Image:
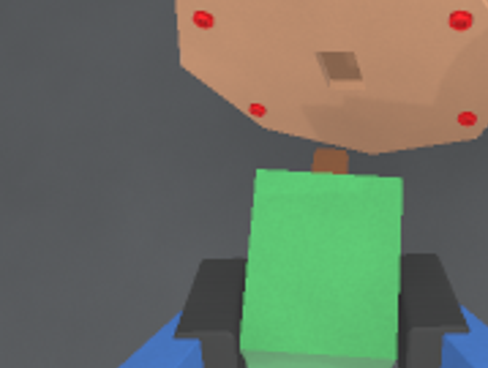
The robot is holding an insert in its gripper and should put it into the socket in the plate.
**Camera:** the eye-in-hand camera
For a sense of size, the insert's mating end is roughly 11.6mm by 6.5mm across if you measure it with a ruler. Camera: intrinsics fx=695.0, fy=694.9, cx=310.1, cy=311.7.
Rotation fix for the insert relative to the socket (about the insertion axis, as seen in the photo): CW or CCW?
CCW
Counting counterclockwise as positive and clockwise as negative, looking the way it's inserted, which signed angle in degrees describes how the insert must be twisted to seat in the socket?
14°
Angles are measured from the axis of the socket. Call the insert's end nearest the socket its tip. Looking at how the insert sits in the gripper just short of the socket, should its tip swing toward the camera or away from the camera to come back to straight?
Its tip should swing 3° toward the camera.
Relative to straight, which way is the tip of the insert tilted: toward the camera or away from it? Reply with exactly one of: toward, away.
away
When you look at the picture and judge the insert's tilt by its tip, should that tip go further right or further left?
The tip should go further right.
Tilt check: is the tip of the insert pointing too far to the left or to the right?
left
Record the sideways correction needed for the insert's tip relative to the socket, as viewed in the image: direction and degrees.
Right, 7°
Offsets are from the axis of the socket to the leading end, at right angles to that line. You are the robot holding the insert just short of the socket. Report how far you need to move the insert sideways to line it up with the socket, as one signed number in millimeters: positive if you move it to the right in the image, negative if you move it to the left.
-1.5 mm
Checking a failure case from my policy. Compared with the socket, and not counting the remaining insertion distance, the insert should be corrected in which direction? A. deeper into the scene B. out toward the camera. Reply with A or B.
A
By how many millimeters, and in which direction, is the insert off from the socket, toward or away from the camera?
1.6 mm toward the camera
